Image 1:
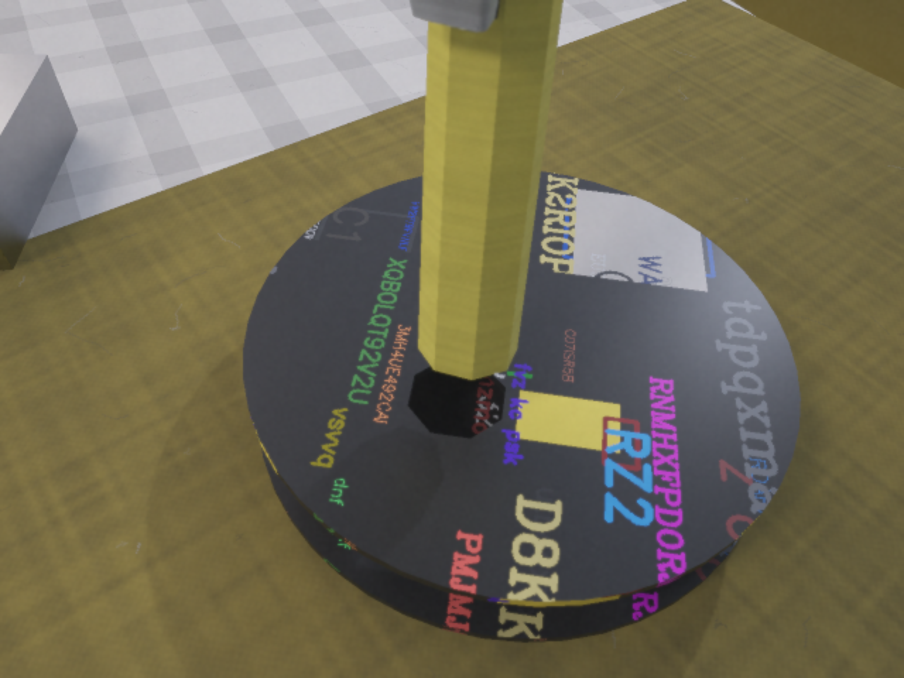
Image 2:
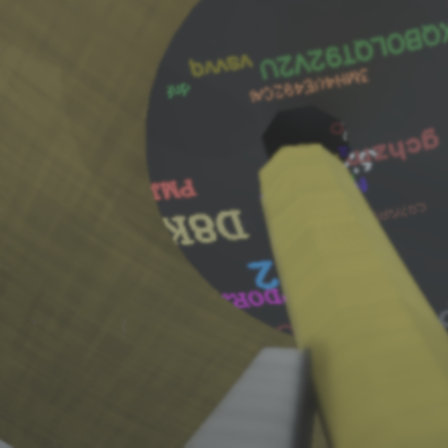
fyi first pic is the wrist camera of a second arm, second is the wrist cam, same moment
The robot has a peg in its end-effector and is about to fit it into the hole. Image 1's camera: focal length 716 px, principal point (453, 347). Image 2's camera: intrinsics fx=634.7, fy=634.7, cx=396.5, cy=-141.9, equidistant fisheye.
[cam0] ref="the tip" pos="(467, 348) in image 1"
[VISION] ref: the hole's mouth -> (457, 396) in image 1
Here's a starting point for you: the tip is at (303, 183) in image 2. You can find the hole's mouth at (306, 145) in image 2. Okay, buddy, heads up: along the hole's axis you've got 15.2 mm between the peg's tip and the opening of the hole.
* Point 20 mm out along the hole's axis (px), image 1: (462, 330)
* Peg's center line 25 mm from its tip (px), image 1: (478, 224)
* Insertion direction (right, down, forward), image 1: [-0.04, 0.64, 0.76]
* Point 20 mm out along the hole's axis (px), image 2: (300, 190)
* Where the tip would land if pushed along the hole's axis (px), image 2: (307, 150)
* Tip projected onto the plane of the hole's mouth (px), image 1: (463, 397)
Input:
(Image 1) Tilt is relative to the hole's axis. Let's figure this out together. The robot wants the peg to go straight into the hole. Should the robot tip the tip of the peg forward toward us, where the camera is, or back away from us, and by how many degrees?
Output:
Back away from us, 13 degrees.
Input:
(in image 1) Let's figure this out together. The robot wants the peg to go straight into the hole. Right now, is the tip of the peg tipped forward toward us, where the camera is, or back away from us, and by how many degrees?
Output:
Forward toward us, 13 degrees.
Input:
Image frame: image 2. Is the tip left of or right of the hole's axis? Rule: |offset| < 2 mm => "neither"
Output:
neither
